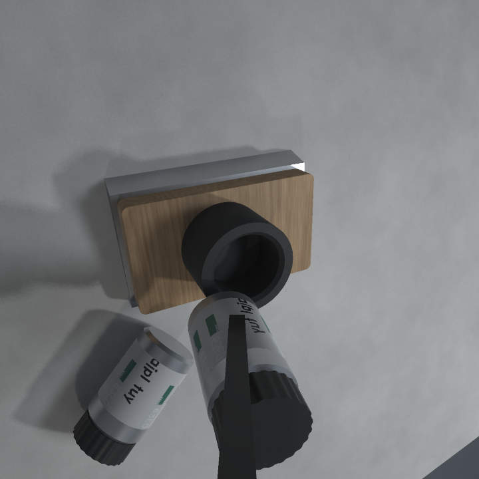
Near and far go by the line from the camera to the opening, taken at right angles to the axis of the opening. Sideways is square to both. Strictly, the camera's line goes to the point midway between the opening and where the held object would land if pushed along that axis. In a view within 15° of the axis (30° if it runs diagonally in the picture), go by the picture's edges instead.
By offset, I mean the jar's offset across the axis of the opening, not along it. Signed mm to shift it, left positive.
-24 mm
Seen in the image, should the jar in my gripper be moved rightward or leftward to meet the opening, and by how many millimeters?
Rightward, 24 mm
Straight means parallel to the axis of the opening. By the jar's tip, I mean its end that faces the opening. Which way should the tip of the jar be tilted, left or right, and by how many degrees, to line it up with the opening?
Left, 8 degrees
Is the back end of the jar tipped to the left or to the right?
left
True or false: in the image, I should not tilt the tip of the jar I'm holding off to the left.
False
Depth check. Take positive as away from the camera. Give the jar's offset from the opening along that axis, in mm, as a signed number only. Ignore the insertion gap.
+8
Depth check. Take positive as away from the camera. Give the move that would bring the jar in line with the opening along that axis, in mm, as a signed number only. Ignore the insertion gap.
-8
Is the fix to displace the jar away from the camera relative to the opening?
No
